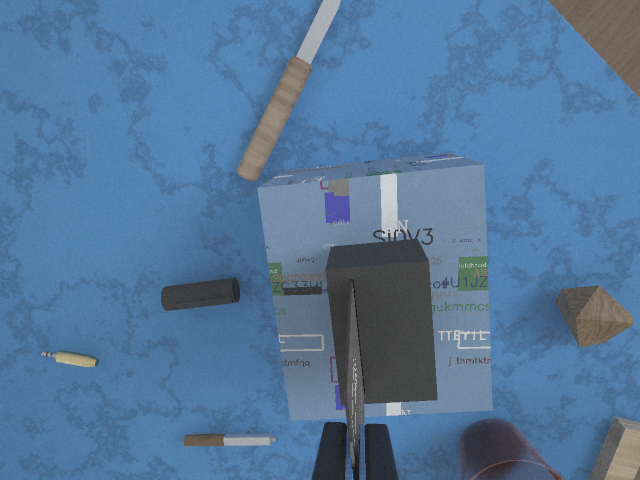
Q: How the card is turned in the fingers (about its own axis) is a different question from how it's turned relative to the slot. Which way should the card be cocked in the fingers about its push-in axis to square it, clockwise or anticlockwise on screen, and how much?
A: clockwise, 6.0°
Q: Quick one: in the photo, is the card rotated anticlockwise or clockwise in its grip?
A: It's rotated anticlockwise in its grip.
